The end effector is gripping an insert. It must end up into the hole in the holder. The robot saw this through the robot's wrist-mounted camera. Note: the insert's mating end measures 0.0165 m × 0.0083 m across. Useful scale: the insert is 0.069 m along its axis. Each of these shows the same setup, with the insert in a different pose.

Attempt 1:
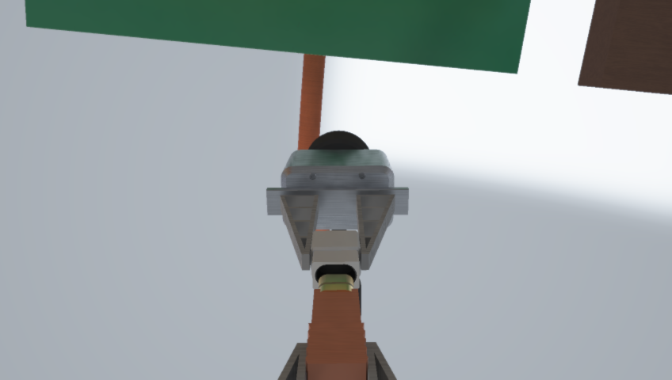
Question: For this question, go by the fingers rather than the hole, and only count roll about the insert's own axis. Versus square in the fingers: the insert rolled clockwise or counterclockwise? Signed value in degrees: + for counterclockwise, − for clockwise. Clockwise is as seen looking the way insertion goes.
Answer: 0
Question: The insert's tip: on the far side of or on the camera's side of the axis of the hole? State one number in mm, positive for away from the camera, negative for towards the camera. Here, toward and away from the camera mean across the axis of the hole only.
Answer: 0

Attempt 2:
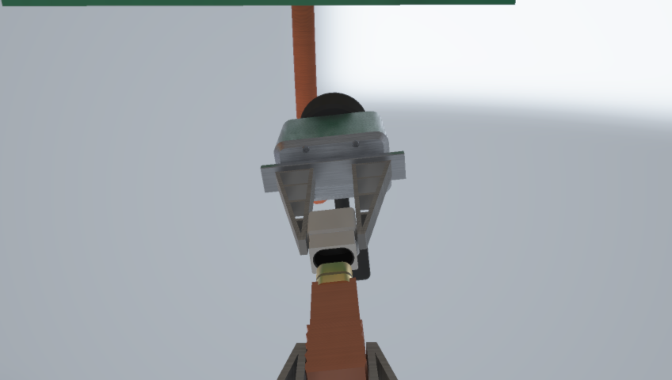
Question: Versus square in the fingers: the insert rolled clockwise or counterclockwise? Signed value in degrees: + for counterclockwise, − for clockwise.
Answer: +6
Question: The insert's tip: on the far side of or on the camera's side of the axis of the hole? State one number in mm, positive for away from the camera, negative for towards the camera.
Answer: 0

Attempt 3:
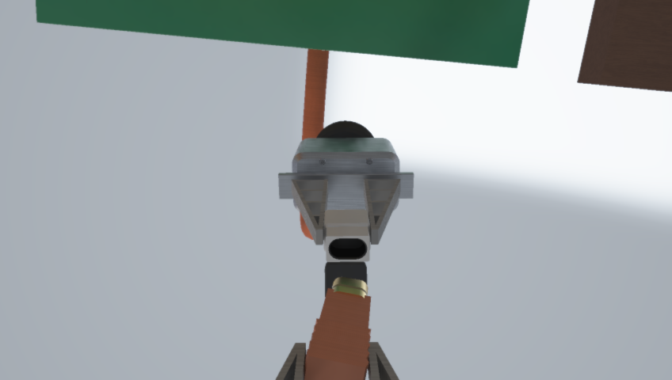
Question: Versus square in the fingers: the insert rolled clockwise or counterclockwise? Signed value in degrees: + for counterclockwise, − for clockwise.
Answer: -9
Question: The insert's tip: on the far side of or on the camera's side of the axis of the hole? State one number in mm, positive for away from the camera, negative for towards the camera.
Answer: +7

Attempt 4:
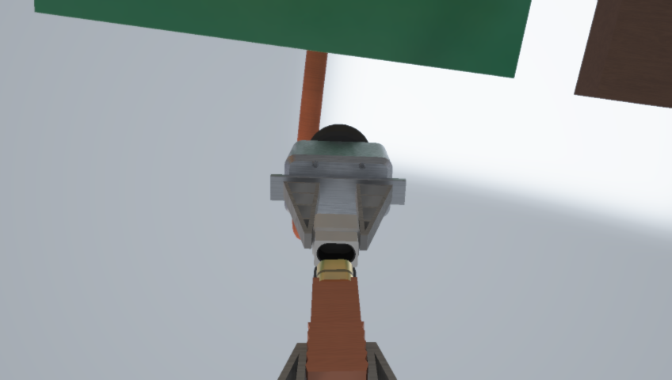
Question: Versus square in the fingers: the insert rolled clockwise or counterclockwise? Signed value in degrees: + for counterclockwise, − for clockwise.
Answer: 0
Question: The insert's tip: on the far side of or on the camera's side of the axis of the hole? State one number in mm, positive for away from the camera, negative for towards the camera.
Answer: -5

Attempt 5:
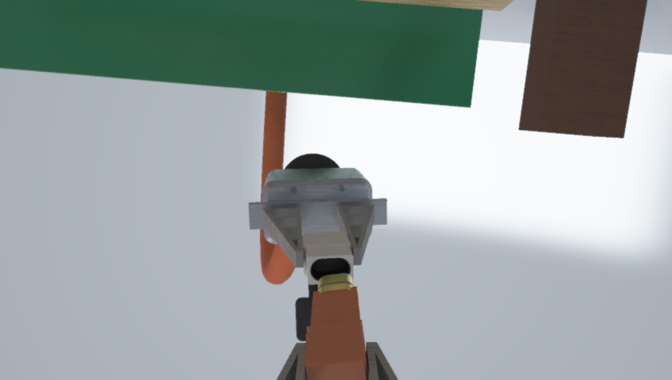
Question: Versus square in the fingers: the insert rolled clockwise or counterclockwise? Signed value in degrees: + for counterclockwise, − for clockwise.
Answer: +7
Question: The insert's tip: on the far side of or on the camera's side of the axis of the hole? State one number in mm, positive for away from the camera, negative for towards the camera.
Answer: +2
